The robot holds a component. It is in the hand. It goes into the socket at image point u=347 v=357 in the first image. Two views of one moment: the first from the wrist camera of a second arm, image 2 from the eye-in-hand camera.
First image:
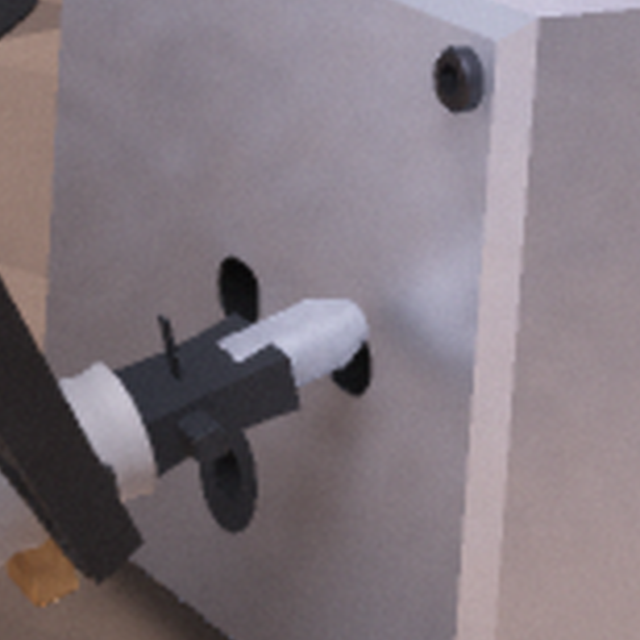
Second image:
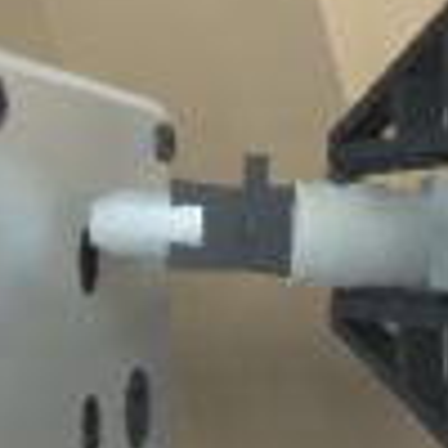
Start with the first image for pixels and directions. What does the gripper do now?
Tilt the component's back end 14.8 deg up in the image and 10.3 deg toward the camera, pivoting on its tip. Roll it 3.2 deg counterclockwise, as seen from its back end. Shift the component 2.7 mm down in the image and 5.2 mm away from the camera. Then guide it straight in.
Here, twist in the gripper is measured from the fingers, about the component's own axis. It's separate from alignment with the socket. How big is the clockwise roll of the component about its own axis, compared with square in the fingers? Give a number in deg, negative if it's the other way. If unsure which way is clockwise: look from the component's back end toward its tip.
2.7
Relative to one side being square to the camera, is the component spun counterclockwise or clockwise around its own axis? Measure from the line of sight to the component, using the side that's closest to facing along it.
Clockwise
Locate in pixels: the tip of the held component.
(355, 318)
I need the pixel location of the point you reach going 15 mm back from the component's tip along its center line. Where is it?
(173, 404)
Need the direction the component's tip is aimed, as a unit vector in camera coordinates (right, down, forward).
[0.81, -0.30, 0.51]
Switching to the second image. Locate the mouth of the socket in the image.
(88, 260)
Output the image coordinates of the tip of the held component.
(91, 221)
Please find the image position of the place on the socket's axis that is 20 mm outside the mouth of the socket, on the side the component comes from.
(289, 259)
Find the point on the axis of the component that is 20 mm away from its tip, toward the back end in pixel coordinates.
(301, 232)
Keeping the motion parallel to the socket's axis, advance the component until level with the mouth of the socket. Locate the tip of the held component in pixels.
(72, 222)
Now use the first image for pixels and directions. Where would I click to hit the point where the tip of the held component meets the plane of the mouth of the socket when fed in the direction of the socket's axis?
(377, 314)
